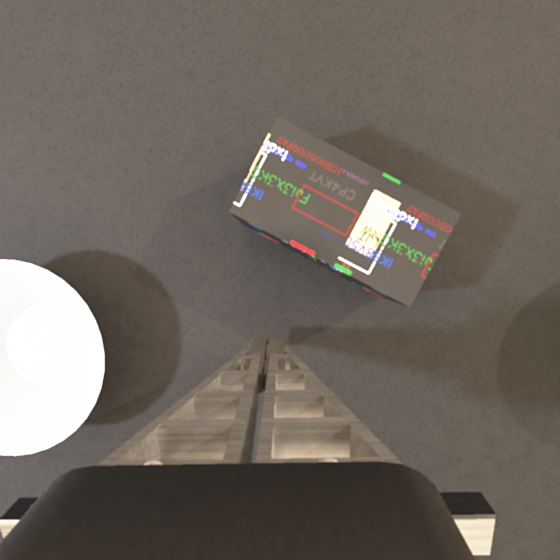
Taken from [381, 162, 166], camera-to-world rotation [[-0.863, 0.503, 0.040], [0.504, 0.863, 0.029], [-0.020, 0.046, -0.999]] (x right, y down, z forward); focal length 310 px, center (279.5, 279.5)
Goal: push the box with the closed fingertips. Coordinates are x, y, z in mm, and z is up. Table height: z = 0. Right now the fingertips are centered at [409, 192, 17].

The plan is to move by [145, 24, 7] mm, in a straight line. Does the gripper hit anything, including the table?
No
